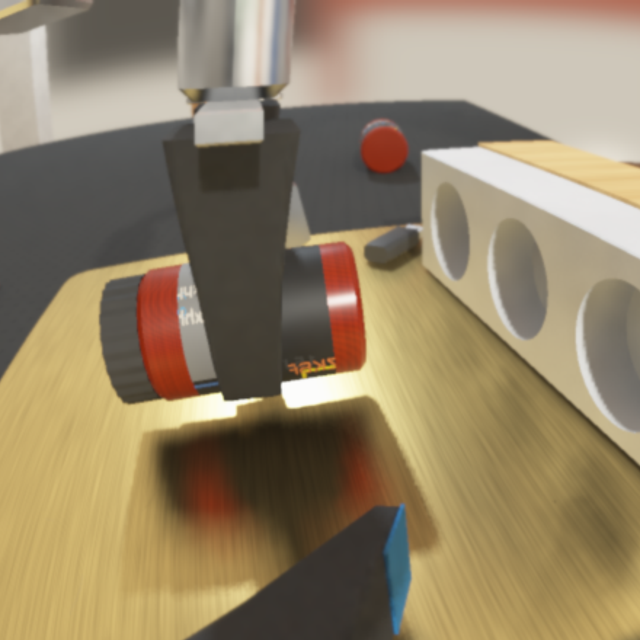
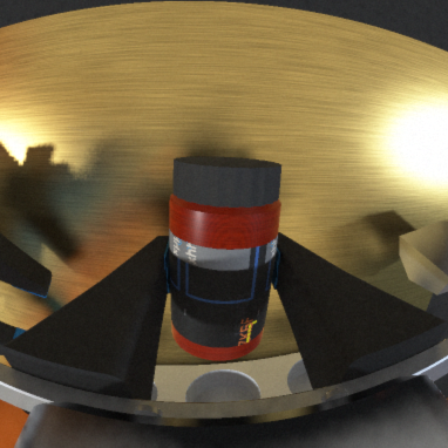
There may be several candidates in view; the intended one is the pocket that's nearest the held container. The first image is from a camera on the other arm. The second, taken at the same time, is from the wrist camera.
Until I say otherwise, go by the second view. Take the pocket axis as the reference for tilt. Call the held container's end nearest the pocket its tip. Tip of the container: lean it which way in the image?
Right
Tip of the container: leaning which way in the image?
Left
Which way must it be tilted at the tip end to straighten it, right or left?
right
